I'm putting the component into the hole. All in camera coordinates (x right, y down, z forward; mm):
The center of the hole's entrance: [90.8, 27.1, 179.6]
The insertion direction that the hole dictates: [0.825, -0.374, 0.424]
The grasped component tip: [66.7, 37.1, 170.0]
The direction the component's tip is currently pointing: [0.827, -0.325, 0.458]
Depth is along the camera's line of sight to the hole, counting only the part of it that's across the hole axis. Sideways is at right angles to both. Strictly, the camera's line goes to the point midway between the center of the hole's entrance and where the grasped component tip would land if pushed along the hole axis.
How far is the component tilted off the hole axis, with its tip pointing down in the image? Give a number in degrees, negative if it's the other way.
+1.4

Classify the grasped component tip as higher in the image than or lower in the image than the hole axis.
Higher

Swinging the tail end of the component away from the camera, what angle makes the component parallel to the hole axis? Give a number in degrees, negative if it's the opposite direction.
+3.1

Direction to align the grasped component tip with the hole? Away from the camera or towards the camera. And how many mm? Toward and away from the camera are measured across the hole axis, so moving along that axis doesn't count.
1.7 mm towards
